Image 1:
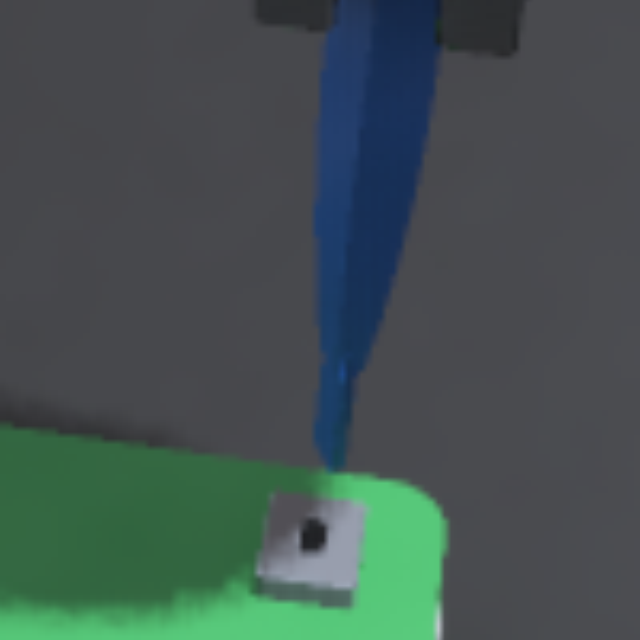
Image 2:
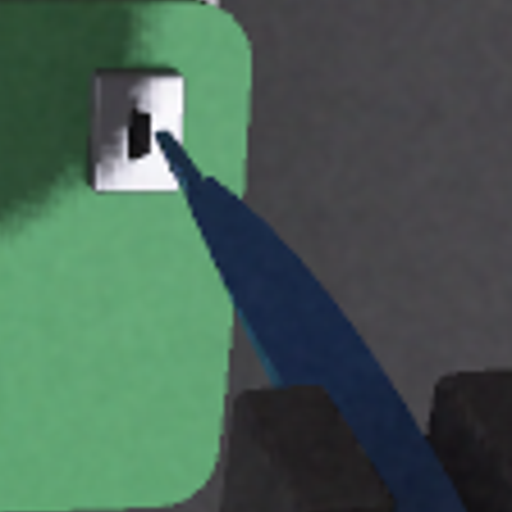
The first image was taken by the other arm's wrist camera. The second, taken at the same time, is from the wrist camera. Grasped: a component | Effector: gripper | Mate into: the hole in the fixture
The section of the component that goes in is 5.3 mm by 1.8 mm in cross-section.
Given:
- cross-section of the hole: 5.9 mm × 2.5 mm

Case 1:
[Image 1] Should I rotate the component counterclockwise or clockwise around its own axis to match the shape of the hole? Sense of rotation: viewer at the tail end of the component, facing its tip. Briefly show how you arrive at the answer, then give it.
Across its tip, its midline runs from (321, 458) to (337, 454)
Matched to the hole, that would run from (320, 455) to (338, 457)
So it's rolled about 28° counterclockwise
Answer: Clockwise
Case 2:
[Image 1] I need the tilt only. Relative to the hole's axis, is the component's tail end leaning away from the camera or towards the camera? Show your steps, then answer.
Tip at (329, 456)
50 mm back along its center line: (378, 75)
If it were straight, that would be at (384, 37)
The difference has a component of 34.6 px towards the camera
At about 5.8 px/mm, that's 34.6 / 5.8 = 6.0 mm
Its tail end leans asin(6.0 / 50) = 7° that way, so its tip points away from the camera
Answer: Towards
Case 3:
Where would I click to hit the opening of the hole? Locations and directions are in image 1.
(313, 536)
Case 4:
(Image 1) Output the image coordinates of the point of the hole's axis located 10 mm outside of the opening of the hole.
(322, 464)
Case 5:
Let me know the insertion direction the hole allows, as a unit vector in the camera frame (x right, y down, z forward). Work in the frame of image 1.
[-0.17, 0.76, 0.63]
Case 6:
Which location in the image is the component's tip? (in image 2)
(168, 147)
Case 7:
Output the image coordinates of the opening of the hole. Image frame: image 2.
(139, 135)
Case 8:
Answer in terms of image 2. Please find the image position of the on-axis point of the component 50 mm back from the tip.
(323, 378)
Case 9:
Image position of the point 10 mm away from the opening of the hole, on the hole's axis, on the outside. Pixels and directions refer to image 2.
(162, 157)
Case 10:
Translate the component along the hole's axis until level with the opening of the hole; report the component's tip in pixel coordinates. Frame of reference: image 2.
(144, 125)
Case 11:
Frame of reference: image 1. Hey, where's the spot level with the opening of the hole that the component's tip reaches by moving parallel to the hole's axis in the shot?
(319, 530)
